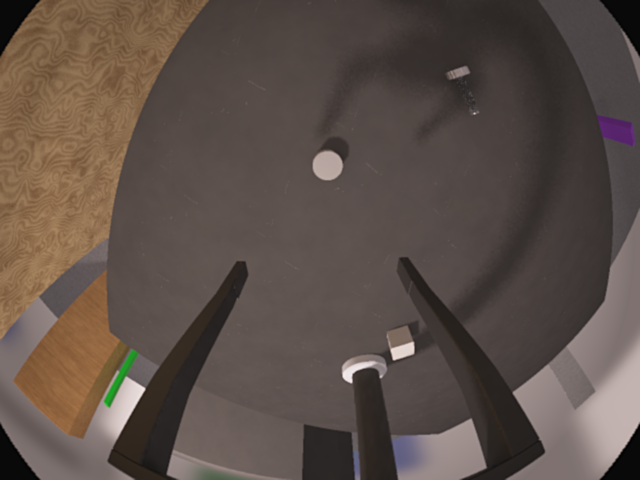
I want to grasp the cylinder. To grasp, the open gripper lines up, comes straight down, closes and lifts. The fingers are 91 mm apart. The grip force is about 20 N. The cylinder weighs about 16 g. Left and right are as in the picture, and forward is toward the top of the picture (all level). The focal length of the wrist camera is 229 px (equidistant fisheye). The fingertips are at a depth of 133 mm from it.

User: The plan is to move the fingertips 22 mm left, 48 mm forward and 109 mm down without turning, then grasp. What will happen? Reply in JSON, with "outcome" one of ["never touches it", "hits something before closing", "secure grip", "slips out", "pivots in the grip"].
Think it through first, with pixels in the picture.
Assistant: Open fingertips: [252, 163] and [345, 159]
Their height above the table: 32 mm
Way in: clear.
Between the pads: nothing. They close 6 mm short of it.
Answer: {"outcome": "never touches it"}
